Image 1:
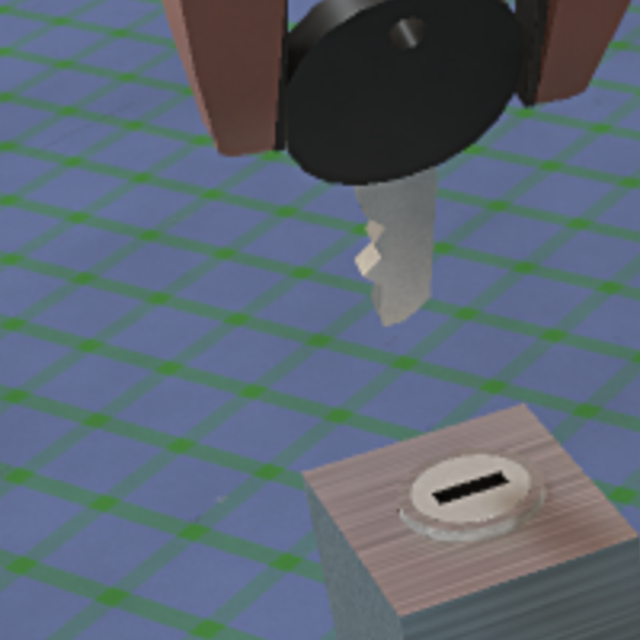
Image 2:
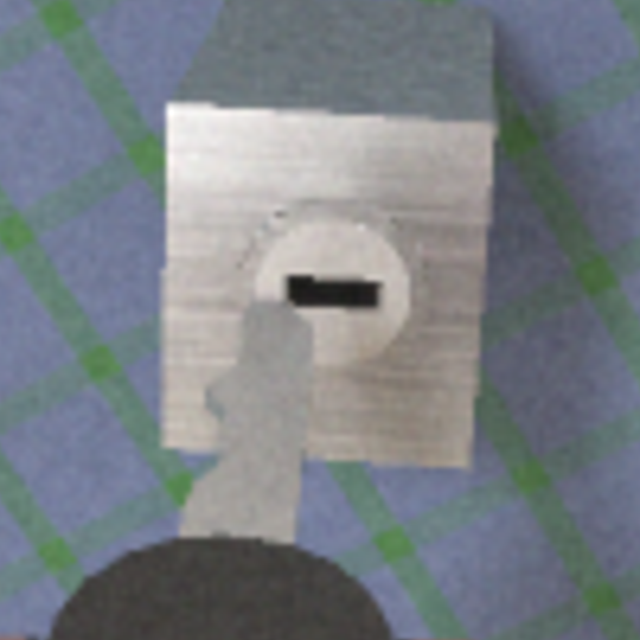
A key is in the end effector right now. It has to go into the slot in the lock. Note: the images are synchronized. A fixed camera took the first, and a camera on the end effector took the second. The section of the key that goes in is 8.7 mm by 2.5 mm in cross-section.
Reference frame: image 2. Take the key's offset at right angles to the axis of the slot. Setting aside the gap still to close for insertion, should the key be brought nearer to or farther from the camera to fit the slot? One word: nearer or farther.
farther
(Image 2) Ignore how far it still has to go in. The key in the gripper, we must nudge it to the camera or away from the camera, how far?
Away from the camera, 5.3 mm.
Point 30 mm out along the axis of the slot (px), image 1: (436, 267)
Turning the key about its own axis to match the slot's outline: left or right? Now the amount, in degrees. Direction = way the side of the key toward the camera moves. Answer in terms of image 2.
Right, 1 deg
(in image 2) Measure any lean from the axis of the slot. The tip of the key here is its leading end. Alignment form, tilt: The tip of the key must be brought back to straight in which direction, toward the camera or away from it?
The tip must be brought back 25° away from the camera.
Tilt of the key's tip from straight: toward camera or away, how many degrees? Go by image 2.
Toward, 25°
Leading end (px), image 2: (266, 308)
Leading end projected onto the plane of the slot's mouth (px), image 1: (418, 475)
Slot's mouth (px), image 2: (333, 292)
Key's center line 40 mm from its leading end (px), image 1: (398, 69)
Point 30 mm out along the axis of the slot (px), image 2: (309, 414)
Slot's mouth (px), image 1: (470, 488)
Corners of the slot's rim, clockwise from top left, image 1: (431, 493), (500, 471), (510, 482), (440, 505)
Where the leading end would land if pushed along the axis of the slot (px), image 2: (288, 228)
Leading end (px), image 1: (390, 315)
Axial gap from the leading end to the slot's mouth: 22.3 mm
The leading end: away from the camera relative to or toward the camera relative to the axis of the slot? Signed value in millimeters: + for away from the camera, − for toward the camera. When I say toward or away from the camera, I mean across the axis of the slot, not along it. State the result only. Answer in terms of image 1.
4.6
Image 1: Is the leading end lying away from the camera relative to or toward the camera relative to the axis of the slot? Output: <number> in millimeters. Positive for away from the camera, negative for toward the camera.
4.6
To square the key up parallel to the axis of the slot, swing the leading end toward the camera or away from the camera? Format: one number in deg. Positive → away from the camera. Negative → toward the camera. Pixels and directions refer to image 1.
-25
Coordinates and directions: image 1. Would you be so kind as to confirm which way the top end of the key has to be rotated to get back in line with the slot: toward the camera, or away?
Away
